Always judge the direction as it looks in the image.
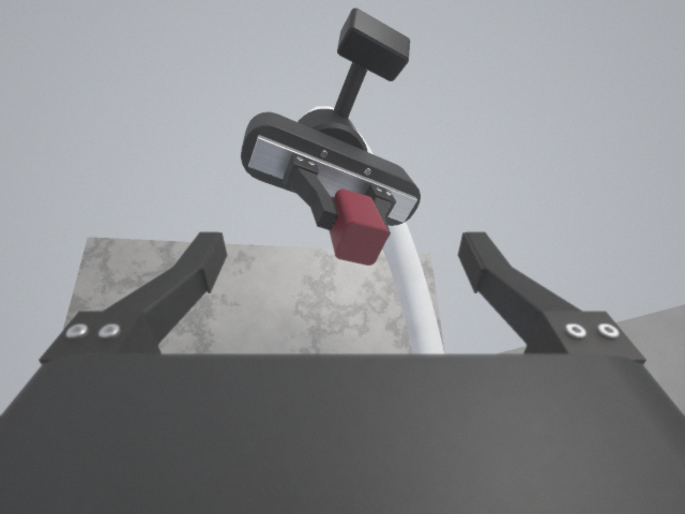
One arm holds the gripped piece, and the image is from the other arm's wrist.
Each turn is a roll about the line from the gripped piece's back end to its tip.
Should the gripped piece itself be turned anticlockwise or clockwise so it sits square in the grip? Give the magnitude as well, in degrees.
4° clockwise
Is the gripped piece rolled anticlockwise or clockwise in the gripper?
anticlockwise
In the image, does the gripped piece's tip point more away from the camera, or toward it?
toward
